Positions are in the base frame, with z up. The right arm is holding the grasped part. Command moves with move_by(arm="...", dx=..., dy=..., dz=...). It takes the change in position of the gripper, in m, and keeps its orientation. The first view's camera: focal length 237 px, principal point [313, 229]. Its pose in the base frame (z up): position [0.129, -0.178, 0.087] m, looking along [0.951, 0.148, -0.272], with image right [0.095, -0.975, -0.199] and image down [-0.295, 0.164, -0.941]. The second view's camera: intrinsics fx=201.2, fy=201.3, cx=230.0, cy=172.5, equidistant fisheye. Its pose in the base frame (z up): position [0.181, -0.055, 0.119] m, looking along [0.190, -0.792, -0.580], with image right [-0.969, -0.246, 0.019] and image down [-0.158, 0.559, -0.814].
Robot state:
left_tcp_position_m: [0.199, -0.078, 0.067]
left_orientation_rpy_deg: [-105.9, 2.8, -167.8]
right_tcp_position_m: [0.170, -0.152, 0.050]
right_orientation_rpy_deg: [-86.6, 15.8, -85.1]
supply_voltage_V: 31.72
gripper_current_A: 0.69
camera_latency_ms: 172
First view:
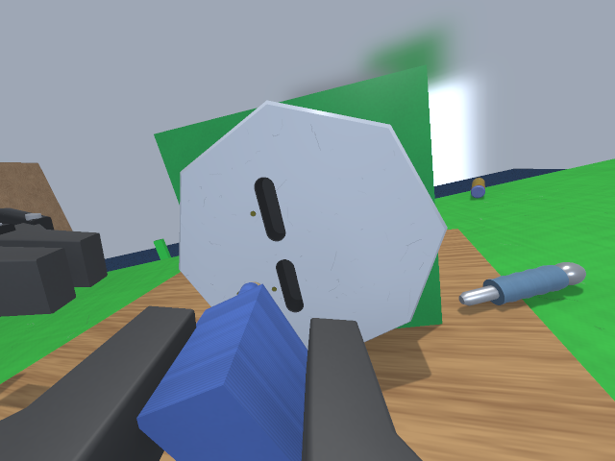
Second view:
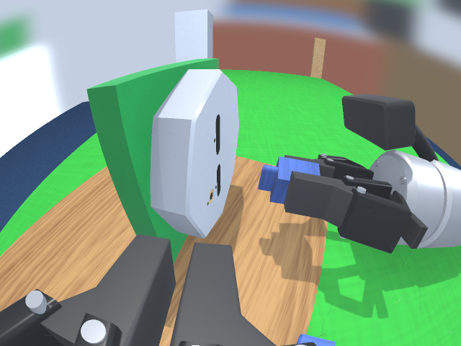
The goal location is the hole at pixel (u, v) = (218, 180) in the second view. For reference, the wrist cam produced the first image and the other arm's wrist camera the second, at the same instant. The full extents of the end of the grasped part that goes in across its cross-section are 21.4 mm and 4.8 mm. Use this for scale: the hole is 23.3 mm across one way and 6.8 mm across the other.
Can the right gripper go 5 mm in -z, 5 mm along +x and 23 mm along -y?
move_by(arm="right", dx=0.005, dy=-0.023, dz=-0.005)
